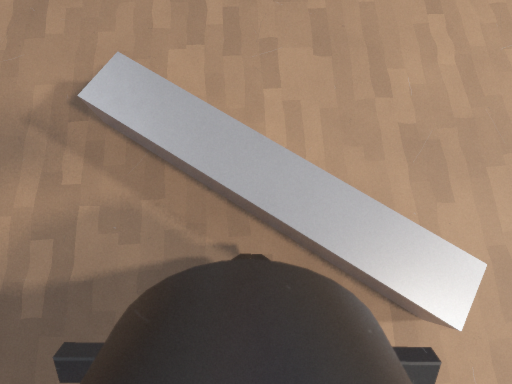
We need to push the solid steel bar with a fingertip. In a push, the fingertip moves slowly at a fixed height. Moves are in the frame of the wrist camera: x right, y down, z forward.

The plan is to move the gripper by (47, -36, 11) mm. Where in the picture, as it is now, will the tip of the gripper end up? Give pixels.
(342, 183)

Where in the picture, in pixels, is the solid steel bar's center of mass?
(266, 182)

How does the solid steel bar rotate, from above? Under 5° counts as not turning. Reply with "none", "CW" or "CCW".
CCW
